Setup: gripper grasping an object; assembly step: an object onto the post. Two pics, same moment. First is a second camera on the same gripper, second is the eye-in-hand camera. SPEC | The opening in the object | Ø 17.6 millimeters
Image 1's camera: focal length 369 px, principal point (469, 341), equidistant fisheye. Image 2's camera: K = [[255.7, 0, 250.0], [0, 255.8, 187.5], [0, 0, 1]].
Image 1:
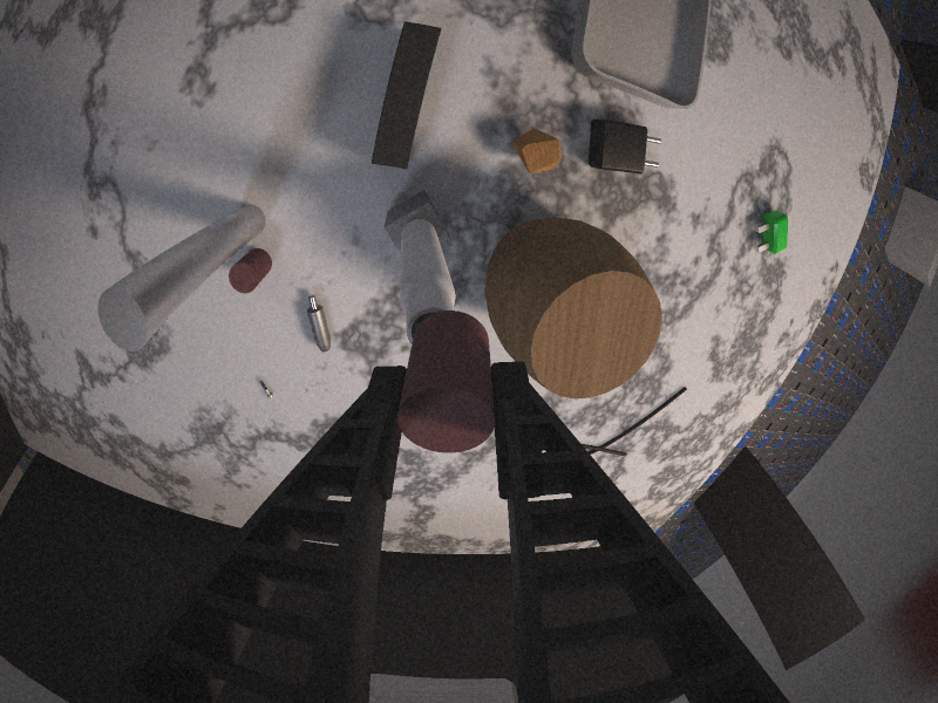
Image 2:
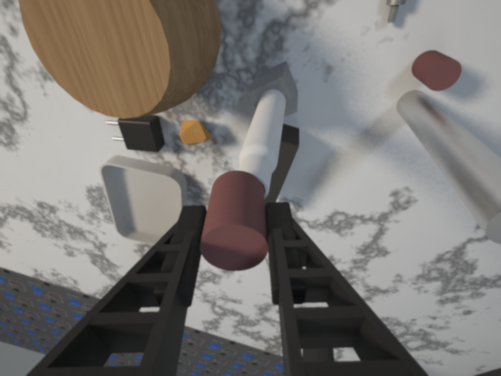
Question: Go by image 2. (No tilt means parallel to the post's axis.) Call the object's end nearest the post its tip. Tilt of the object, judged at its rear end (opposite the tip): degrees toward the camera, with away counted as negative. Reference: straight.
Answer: 5°
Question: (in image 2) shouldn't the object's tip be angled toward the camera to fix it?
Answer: yes
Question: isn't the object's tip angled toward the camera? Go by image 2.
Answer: no
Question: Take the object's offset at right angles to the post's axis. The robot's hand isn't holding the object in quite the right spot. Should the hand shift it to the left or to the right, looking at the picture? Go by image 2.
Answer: It should shift it to the right.
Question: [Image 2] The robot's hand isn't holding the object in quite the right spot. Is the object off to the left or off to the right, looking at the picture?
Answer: It's off to the left.
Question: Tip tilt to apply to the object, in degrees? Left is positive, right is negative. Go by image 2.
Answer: -8°
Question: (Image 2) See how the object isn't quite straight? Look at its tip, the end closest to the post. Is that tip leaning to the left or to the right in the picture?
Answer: Left
